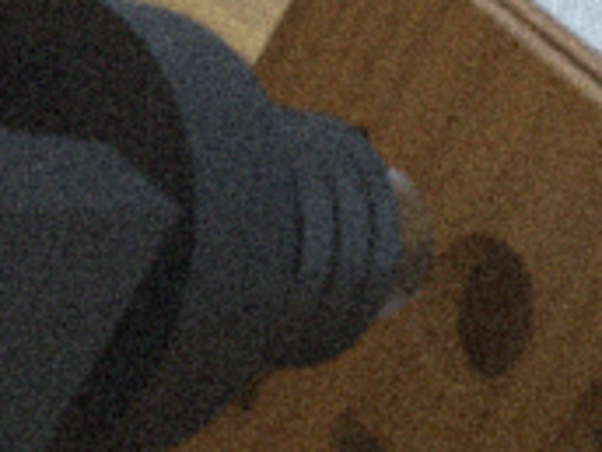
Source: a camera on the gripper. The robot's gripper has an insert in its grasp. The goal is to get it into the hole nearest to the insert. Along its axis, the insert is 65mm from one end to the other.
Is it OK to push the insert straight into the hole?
Not yet. Tilt the insert's tail end 4 degrees up in the image and 7 degrees away from the camera, pivoting on its tip. Shift the insert 7 mm down in the image and 7 mm towards the camera. Then push it straight in.

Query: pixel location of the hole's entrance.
[472, 310]

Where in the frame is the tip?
[373, 242]

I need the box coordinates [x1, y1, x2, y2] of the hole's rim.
[415, 235, 532, 387]

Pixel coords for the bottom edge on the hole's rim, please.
[461, 386]

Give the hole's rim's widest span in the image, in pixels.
152 px

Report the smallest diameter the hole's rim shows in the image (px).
115 px

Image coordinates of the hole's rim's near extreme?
[531, 317]

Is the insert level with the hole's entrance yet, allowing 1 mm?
no

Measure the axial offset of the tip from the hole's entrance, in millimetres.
9 mm

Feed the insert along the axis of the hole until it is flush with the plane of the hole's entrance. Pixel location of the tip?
[433, 250]

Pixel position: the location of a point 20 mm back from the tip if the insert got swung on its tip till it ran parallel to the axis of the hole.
[204, 220]
